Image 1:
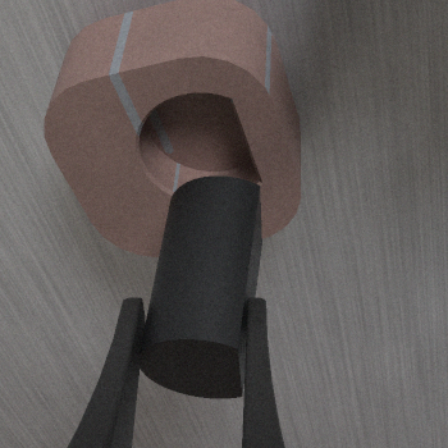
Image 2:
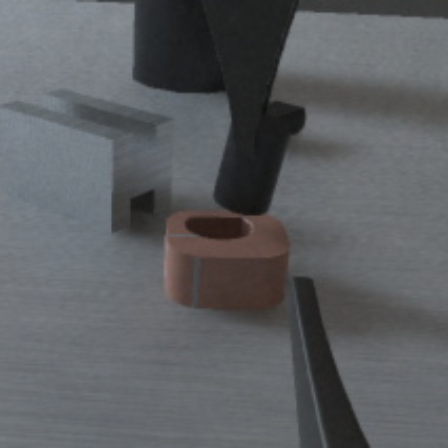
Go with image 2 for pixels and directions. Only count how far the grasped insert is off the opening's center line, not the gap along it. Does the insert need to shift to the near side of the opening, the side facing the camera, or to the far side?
near

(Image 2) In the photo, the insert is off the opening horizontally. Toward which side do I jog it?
The left side

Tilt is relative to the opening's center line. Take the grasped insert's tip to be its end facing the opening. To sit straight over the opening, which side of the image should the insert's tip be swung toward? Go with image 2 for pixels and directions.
Right

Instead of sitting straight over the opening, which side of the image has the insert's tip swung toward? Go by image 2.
Left

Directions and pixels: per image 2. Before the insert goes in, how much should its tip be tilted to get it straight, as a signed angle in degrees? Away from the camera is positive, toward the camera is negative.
-6°

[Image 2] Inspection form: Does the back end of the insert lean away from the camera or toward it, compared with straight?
The back end leans 6° toward the camera.

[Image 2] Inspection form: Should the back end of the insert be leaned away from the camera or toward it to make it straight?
The back end should be leaned 6° away from the camera.

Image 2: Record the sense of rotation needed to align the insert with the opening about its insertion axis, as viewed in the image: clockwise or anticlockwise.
anticlockwise

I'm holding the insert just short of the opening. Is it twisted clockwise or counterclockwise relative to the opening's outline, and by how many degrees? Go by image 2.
Clockwise, 15 degrees.

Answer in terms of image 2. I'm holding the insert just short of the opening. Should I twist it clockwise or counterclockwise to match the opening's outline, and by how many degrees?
Counterclockwise, 15 degrees.
